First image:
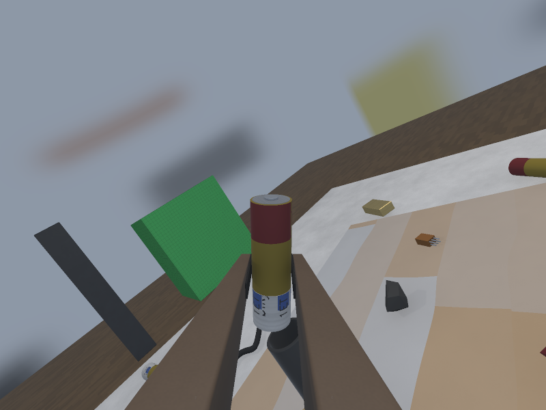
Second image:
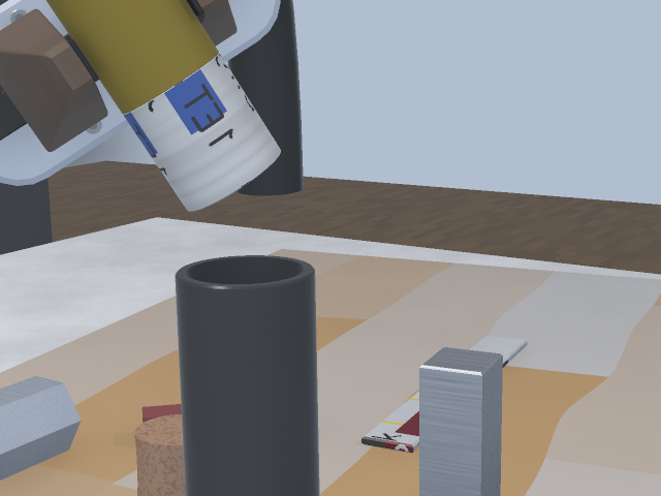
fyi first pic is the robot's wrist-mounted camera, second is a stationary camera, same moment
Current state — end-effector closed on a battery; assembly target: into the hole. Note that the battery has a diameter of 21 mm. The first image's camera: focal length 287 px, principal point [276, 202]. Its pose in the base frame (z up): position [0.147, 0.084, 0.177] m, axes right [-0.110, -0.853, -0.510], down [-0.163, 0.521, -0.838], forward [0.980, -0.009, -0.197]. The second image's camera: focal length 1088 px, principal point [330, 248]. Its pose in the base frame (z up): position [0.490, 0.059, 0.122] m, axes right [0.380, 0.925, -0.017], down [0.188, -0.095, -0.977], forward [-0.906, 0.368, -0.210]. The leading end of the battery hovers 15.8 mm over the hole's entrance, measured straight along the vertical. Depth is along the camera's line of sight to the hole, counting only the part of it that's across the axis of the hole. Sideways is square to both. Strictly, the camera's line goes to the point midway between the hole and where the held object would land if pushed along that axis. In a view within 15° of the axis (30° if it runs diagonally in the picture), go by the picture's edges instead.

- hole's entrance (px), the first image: [285, 333]
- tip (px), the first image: [271, 319]
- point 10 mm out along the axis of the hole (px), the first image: [276, 320]
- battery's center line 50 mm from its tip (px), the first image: [271, 236]
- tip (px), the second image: [234, 181]
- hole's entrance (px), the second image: [245, 270]
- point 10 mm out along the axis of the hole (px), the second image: [243, 217]
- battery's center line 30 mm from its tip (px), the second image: [145, 43]
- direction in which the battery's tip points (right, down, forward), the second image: [0.52, 0.81, 0.27]
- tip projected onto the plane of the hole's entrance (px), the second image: [237, 263]
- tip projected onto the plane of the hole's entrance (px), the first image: [286, 340]
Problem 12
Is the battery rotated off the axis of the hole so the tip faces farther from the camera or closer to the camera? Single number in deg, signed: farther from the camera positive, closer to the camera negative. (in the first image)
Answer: 14.2
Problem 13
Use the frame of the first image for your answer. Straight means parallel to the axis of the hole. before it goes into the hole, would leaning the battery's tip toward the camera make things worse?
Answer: no
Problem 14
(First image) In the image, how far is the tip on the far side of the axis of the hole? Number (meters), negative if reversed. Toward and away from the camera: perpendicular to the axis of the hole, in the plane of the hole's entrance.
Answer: -0.0058
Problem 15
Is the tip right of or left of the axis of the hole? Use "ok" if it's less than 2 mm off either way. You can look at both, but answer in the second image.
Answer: ok
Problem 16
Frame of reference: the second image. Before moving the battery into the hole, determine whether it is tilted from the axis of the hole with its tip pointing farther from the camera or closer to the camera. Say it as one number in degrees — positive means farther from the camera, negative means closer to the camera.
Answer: 3.1
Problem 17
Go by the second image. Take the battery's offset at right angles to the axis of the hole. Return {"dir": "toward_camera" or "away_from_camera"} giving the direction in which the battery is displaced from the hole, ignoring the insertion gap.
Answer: {"dir": "away_from_camera"}
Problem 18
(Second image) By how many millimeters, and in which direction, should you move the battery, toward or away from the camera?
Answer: 5.9 mm toward the camera
